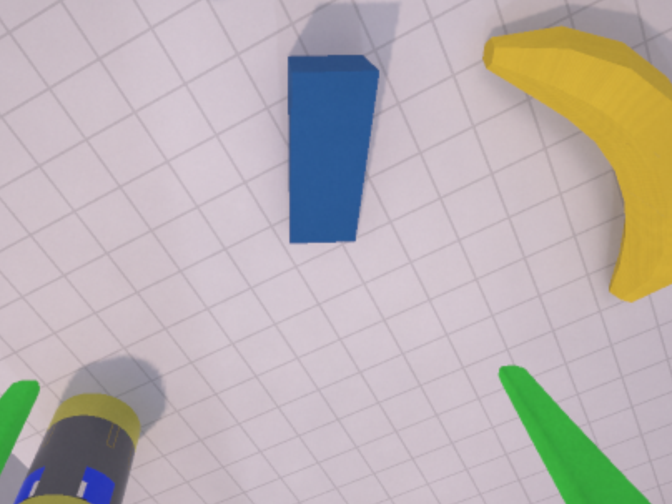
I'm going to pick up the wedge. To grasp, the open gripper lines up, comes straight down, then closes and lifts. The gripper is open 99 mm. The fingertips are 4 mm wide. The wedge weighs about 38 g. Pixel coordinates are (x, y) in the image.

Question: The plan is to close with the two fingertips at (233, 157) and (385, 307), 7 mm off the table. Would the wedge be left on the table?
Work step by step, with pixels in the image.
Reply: Way in: clear.
The fingers overlap it by 4 mm from their tips.
They only catch its edge, so the first finger pushes it aside.
Answer: Yes.
